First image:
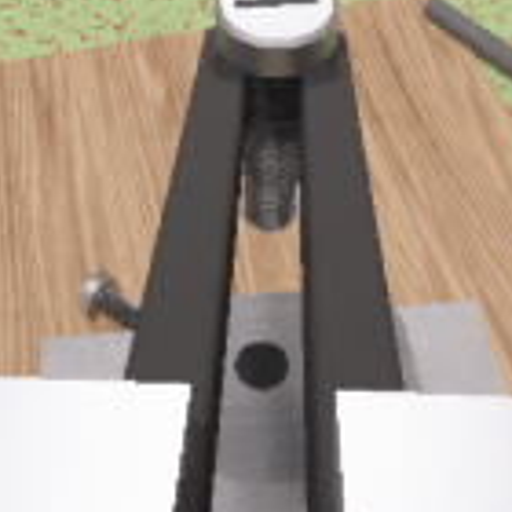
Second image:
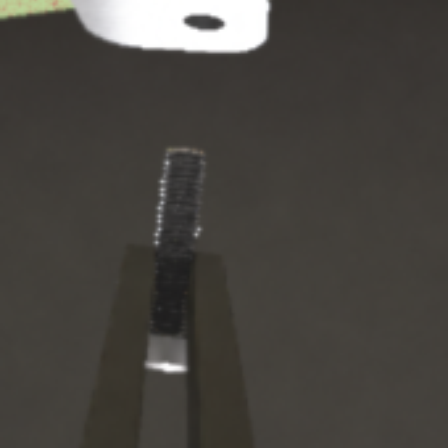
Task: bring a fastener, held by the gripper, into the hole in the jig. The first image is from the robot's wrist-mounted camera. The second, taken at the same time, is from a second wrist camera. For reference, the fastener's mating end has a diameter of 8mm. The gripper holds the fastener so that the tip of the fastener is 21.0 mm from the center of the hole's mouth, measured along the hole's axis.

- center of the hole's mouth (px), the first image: (261, 365)
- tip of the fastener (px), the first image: (269, 212)
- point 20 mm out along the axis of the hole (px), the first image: (264, 286)
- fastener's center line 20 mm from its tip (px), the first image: (272, 117)
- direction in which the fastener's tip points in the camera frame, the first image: [-0.02, 0.76, 0.65]
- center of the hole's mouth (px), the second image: (204, 22)
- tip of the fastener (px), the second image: (186, 153)
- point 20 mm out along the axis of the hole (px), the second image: (192, 131)
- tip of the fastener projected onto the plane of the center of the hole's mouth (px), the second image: (197, 47)
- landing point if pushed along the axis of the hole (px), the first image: (266, 296)
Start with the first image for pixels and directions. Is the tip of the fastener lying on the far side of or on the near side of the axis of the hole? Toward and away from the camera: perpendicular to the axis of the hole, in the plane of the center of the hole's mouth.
far side
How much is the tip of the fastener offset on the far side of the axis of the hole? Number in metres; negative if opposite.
0.012
